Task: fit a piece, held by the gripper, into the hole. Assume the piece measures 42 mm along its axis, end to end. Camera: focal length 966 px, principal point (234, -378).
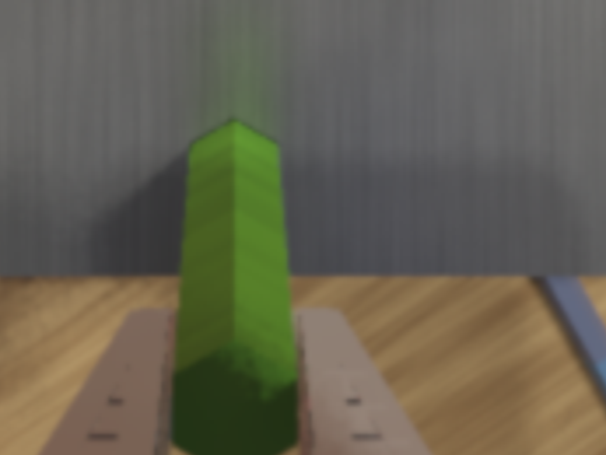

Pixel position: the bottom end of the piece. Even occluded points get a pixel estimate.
(233, 170)

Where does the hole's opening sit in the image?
(234, 169)

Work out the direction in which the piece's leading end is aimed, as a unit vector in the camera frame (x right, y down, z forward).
[0.00, 0.00, 1.00]

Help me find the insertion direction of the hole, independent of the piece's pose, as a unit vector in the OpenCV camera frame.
[0.00, 0.00, 1.00]

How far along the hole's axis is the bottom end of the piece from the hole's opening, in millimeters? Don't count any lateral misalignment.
0 mm

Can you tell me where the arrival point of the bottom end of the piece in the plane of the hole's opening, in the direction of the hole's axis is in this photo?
(233, 169)

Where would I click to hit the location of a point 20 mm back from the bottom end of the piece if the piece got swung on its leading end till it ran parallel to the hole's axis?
(234, 262)

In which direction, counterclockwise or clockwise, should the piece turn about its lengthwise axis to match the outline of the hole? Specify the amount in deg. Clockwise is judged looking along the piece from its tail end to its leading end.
0°

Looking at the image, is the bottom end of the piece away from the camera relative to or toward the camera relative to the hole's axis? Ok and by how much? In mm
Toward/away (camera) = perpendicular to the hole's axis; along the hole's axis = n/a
0 mm

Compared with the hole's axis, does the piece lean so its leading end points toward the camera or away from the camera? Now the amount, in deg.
0°

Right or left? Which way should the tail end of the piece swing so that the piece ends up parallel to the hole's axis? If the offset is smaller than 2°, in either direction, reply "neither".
neither
